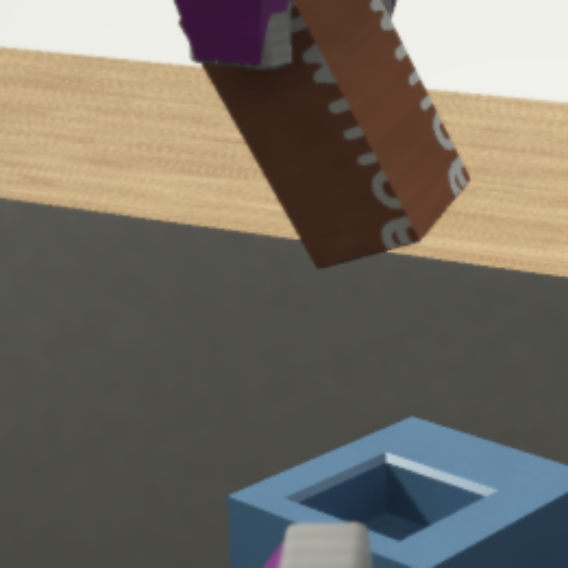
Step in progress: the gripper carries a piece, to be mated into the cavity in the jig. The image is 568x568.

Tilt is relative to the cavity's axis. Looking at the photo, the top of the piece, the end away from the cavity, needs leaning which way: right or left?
right
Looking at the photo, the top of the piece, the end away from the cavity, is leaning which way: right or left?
left
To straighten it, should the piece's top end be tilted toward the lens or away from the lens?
Away from the lens, 4 degrees.
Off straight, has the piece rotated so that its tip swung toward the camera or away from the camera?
Away from the camera
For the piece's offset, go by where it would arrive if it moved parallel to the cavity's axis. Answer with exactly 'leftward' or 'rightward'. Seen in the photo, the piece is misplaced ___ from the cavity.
rightward
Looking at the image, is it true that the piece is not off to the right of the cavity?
No
